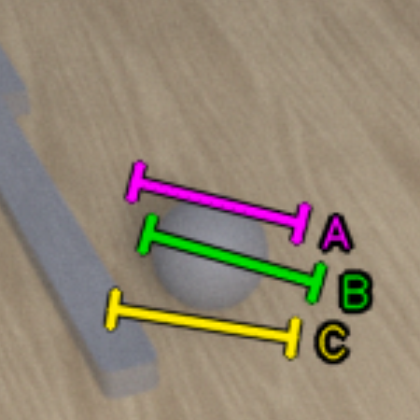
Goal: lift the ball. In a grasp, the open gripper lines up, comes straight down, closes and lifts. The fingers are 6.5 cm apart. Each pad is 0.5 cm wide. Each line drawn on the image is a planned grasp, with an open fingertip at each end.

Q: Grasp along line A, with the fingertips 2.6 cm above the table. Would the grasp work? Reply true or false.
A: false
